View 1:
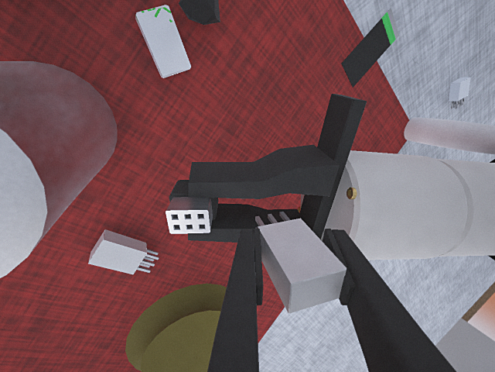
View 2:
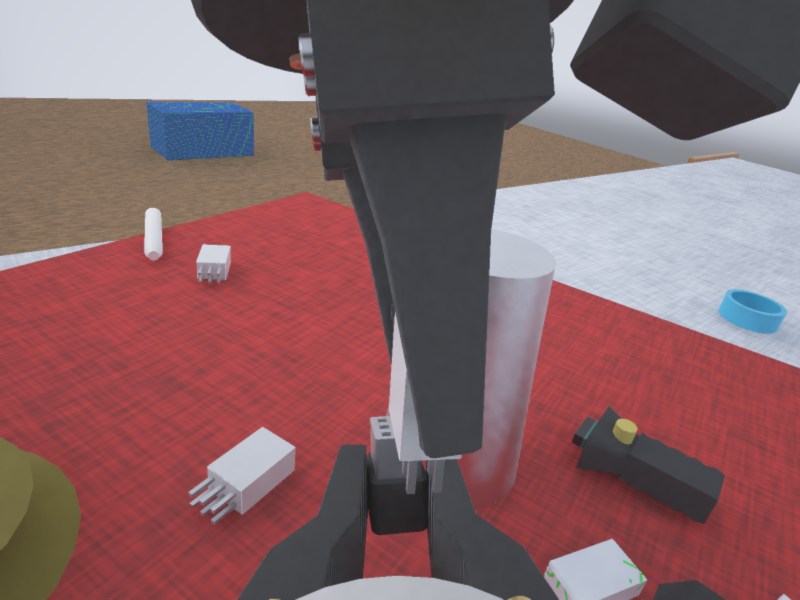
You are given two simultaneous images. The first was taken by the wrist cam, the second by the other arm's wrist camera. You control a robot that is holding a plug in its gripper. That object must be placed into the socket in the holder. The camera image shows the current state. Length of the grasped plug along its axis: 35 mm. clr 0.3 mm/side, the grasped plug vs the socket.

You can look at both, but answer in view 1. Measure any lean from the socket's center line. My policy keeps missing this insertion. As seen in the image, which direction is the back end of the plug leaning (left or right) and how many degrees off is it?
Right, 15 degrees
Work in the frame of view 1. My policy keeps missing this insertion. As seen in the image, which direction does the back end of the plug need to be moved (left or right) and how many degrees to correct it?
Left, 15 degrees
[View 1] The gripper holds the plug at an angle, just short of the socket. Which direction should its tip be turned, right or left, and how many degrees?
Right, 15 degrees
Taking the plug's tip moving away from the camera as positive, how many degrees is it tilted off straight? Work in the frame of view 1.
4°
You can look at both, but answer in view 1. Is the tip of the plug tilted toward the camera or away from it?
away
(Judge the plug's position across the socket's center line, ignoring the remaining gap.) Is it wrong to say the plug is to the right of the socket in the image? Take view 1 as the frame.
No
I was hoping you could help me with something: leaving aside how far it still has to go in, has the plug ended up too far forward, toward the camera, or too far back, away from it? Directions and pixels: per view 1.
forward
